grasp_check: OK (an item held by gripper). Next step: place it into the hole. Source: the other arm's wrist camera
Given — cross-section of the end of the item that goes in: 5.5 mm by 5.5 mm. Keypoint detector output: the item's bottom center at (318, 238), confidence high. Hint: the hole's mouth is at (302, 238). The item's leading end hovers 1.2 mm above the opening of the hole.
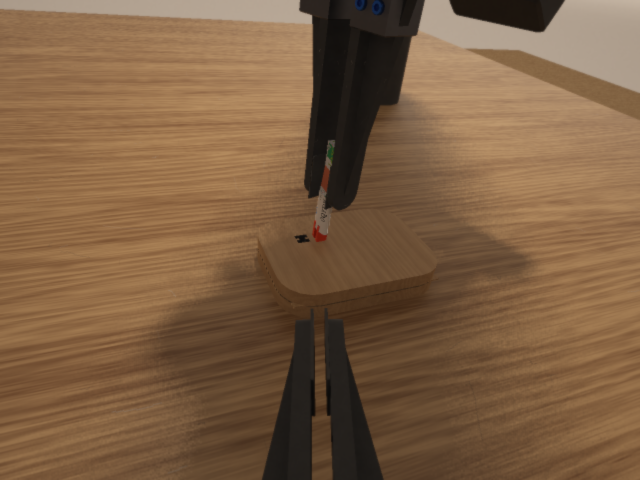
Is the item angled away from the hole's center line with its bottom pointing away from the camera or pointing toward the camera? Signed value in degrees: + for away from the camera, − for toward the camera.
5

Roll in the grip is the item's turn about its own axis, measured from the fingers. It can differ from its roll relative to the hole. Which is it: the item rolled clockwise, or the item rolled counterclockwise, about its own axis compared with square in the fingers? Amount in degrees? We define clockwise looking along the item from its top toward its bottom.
Unclear from this view: somewhere between 25° clockwise and 14° counterclockwise. I'd look again from closer, or from another side.

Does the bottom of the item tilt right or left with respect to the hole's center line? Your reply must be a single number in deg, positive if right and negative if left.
-2

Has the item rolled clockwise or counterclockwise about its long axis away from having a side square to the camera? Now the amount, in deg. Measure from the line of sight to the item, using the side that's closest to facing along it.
Hard to tell from this view: somewhere between 7° counterclockwise and 45° counterclockwise. I'd look again from closer, or from another side.

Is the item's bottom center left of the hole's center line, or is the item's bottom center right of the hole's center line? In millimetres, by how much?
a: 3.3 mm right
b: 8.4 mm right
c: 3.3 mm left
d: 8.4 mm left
b

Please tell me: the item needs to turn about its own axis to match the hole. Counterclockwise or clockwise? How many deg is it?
Unclear from this view: somewhere between 27° clockwise and 11° counterclockwise. I'd look again from closer, or from another side.

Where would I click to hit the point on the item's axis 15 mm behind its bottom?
(323, 215)

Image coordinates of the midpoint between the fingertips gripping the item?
(328, 199)

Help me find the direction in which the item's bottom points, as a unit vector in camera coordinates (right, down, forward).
[-0.14, 0.76, 0.63]

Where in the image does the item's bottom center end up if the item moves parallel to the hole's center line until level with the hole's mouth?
(318, 240)

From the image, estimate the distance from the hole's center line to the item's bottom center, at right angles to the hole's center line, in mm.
8.4 mm
